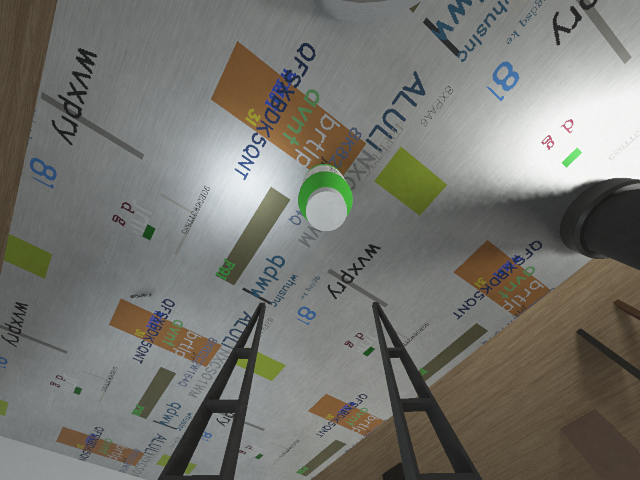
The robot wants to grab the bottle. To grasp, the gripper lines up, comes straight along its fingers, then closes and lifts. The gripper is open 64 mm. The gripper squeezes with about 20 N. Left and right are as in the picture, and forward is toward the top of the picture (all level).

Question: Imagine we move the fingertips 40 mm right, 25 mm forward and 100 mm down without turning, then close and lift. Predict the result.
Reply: A finger hits the bottle on the way in.

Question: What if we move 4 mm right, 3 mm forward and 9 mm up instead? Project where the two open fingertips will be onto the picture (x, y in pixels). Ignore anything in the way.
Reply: (268, 311) and (383, 310)

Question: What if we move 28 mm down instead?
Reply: (273, 279) and (364, 278)
